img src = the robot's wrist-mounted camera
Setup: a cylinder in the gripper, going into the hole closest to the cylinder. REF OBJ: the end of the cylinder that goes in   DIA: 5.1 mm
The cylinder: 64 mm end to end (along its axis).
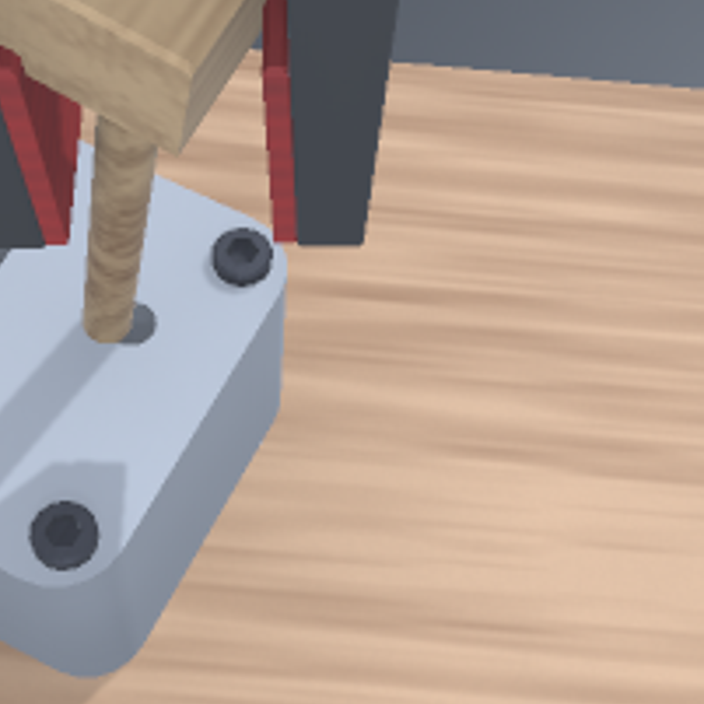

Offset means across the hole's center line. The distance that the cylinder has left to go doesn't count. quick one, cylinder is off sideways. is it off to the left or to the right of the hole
to the left
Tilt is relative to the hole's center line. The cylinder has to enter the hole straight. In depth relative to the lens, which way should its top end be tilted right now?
Away from the lens
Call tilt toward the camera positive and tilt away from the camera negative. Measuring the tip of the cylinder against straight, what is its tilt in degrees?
-8°
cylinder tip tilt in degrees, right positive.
-6
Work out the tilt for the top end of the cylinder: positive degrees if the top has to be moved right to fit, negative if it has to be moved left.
-6°
